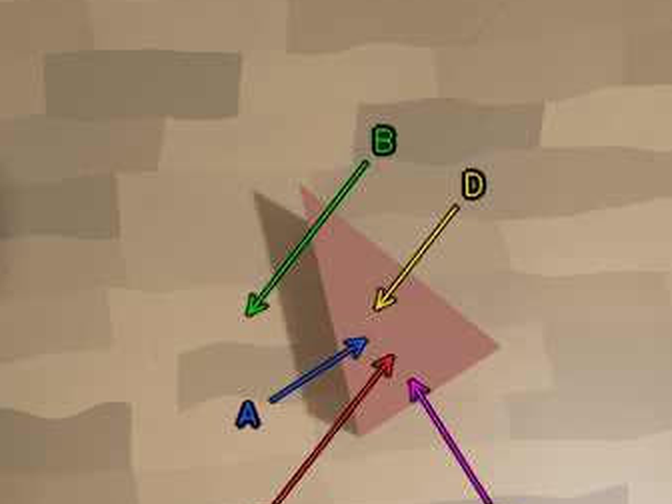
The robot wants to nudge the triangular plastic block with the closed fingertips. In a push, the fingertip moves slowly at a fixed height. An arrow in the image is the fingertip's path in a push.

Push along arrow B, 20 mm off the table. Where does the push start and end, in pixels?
From (366, 163) to (249, 313)

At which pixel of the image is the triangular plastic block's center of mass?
(384, 332)

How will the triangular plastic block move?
It slides, and turns counterclockwise by about 60° (seen from above).
